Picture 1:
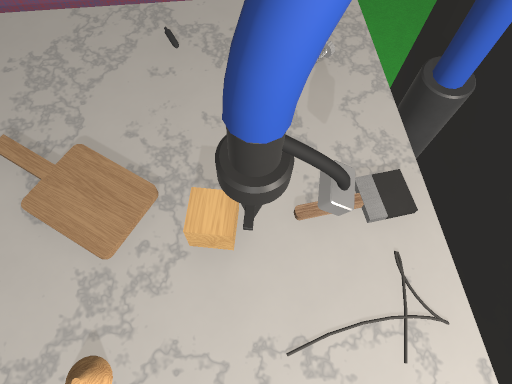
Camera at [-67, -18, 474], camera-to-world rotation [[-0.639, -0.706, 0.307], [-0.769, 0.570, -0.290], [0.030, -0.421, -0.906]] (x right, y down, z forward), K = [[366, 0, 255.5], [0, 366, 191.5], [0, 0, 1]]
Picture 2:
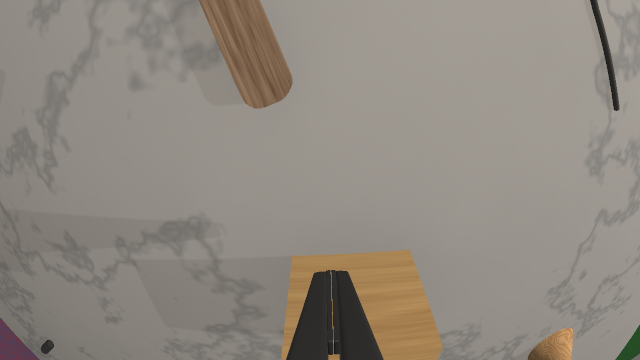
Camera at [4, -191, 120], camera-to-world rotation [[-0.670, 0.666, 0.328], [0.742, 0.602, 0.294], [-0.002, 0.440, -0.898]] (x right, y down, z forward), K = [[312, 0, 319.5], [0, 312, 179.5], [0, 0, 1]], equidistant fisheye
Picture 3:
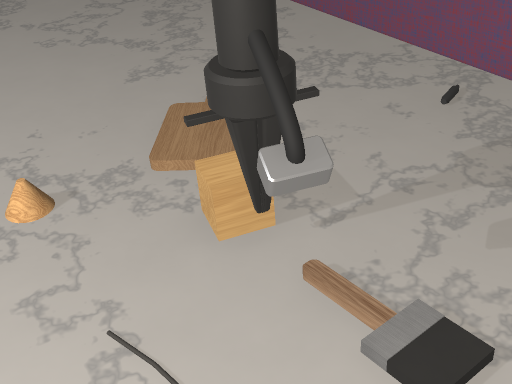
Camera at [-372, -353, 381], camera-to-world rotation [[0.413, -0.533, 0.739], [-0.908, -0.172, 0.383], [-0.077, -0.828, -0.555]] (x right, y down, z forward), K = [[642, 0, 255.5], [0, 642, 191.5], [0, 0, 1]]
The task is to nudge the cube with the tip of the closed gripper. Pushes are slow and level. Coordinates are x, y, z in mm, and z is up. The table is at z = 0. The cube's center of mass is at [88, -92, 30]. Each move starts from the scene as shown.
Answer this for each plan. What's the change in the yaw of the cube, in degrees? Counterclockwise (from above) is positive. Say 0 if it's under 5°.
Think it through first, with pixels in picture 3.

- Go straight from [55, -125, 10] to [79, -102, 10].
Center of mass: [235, 193]
Path: [253, 234] to [241, 215]
The line of the push goes through the center of mass.
That leaves almost no lever to turn it.
Answer: 0

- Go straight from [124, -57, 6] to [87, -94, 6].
Center of mass: [235, 193]
Path: [222, 187] to [238, 213]
The line of the push goes through the center of mass.
That leaves almost no lever to turn it.
Answer: 0

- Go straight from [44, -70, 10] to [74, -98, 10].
Center of mass: [235, 193]
Path: [196, 230] to [236, 218]
Looking along the push, its line passes 14 mm right of the center of mass.
Pushing on the right turns it counterclockwise.
Answer: 20

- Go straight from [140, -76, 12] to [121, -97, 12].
Center of mass: [235, 193]
Path: [244, 178] to [254, 191]
Looking along the push, its line passes 27 mm left of the center of mass.
Pushing on the left turns it clockwise.
Answer: -16

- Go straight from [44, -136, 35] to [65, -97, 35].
Center of mass: [235, 193]
Path: [257, 222] to [228, 202]
Looking along the push, its line passes 18 mm left of the center of mass.
Pushing on the left turns it clockwise.
Answer: -8

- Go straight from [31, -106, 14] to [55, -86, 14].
Center of mass: [235, 193]
Path: [223, 242] to [215, 223]
Looking along the push, its line passes 27 mm left of the center of mass.
Pushing on the left turns it clockwise.
Answer: -15
